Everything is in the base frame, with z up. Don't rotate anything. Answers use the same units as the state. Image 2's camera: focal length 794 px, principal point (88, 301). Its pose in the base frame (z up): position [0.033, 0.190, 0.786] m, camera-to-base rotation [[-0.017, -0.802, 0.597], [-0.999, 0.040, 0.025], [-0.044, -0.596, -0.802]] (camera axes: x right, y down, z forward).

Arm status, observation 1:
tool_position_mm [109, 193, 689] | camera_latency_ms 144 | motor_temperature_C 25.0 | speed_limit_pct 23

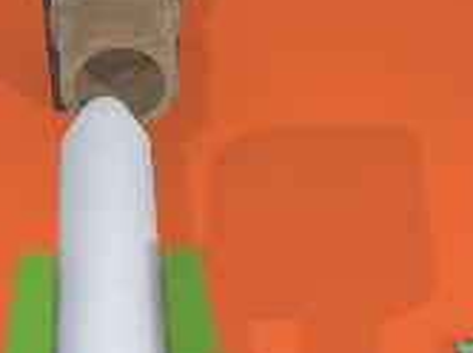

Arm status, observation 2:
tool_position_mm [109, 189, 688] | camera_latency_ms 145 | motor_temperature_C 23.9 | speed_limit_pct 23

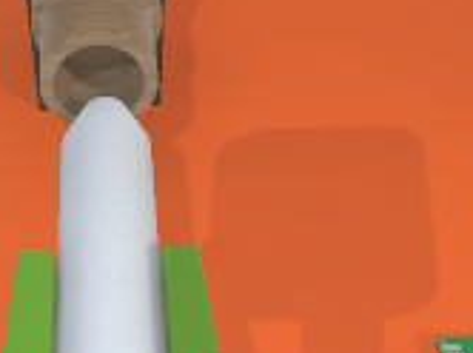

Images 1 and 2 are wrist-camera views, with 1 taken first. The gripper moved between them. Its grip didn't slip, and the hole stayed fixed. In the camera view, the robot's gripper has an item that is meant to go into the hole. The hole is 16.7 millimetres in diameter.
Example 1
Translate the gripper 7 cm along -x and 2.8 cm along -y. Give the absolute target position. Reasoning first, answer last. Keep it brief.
Now at [109, 189, 688]
Move by [-70, -28, 0]
x: 109 - 70 = 39
y: 189 - 28 = 161
z: 688 + 0 = 688
Final answer: [39, 161, 688]

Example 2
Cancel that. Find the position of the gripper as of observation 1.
[109, 193, 689]

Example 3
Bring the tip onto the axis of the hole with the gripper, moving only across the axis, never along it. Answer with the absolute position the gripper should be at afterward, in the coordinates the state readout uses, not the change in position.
[109, 190, 694]
